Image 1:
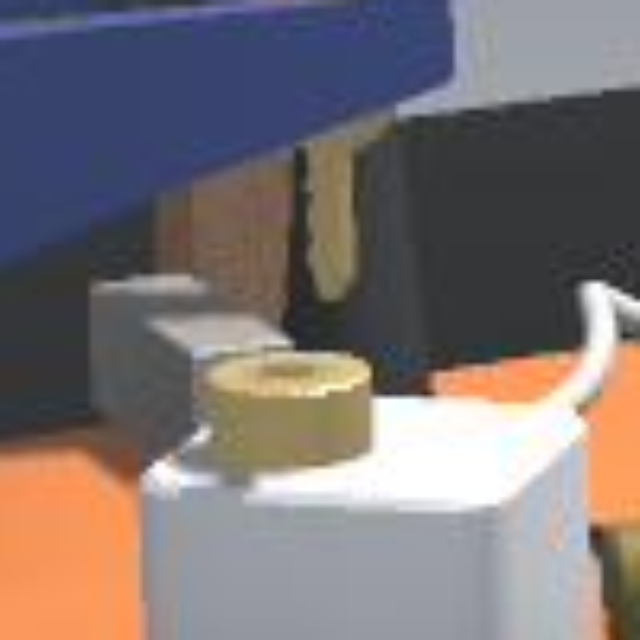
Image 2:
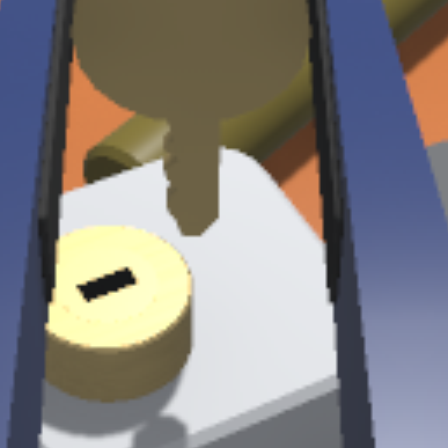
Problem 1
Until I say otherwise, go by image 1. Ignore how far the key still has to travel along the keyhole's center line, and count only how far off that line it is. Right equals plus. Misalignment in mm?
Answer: 5.7 mm
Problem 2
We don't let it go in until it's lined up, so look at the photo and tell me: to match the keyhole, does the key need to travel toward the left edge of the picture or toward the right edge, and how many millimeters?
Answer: Toward the left edge, 5.7 mm
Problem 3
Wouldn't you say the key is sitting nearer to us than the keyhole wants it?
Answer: Yes
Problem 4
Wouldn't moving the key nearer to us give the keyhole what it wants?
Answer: No
